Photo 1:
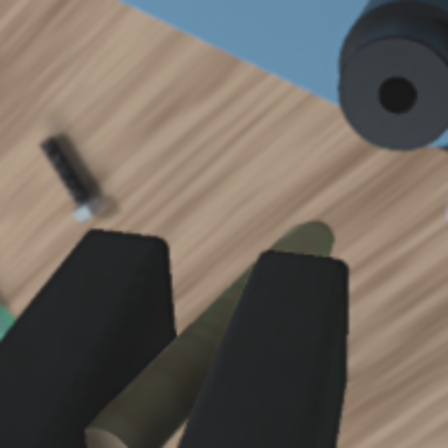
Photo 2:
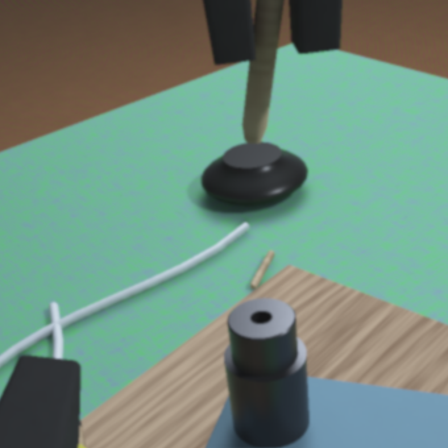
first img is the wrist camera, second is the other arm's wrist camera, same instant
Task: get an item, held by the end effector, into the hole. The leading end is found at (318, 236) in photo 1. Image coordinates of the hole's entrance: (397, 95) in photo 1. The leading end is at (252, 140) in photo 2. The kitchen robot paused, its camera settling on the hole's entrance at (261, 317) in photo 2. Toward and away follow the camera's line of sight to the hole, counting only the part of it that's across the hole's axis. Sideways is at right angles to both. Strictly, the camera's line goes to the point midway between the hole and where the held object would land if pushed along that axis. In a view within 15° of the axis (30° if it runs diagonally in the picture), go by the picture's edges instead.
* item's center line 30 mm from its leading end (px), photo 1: (168, 392)
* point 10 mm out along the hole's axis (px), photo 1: (386, 121)
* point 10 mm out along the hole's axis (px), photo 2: (258, 282)
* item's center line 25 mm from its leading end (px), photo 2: (268, 9)
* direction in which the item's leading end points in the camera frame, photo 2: [-0.08, 0.78, 0.62]
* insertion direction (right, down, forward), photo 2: [0.12, 0.78, 0.61]
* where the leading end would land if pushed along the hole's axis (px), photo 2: (268, 318)
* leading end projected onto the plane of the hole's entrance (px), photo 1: (385, 88)
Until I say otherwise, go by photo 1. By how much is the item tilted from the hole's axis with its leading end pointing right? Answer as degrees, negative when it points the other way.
11
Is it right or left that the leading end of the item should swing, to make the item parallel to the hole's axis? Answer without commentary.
left
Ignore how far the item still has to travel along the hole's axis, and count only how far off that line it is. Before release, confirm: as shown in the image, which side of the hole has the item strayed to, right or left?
Left
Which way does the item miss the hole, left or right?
left
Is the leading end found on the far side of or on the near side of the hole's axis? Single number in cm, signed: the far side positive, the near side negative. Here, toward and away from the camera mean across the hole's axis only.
-0.03
